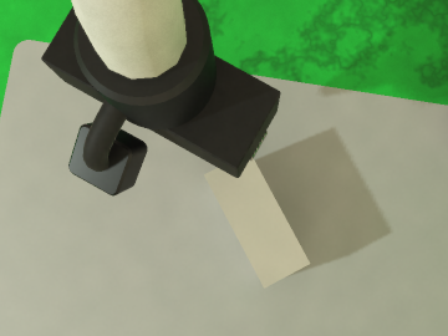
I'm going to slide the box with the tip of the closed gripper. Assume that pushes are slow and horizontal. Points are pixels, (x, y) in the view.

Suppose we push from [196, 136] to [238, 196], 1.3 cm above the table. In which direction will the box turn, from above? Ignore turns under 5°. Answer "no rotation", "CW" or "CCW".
no rotation
